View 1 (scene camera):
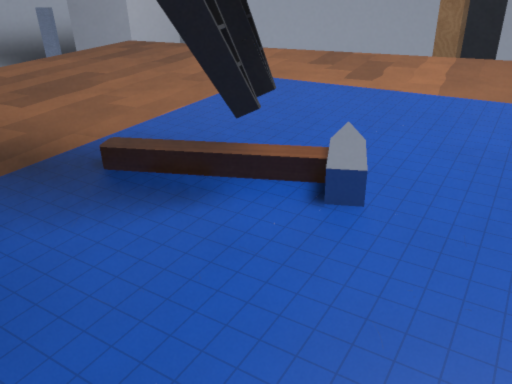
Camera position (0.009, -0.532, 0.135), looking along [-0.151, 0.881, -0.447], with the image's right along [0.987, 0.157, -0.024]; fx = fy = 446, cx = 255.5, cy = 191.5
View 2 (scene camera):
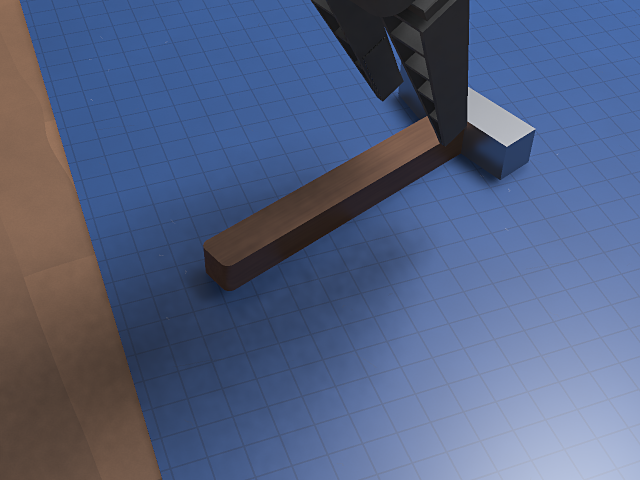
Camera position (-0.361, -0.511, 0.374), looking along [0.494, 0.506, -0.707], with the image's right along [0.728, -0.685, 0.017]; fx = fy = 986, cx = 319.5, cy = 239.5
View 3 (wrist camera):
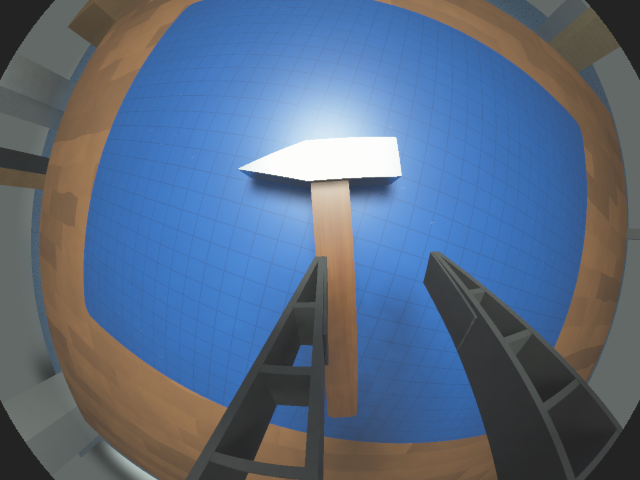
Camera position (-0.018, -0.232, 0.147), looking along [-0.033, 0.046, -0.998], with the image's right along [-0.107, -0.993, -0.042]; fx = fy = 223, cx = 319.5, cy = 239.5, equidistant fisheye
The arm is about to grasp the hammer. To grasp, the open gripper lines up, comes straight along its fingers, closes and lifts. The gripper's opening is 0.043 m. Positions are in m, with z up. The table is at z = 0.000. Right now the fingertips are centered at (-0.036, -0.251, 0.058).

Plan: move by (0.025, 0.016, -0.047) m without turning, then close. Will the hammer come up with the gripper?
Yes.

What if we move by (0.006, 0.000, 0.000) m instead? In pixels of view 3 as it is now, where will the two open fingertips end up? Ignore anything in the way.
(325, 257) and (425, 253)

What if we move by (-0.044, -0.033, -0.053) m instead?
(382, 314) and (438, 308)

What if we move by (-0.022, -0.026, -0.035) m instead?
(376, 292) and (441, 287)

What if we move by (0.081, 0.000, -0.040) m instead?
(313, 130) and (381, 129)

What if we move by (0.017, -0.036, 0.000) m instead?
(408, 222) and (486, 222)

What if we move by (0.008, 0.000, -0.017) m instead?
(326, 250) and (411, 247)

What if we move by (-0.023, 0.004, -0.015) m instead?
(325, 312) and (409, 307)

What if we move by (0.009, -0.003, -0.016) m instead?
(332, 247) and (417, 244)
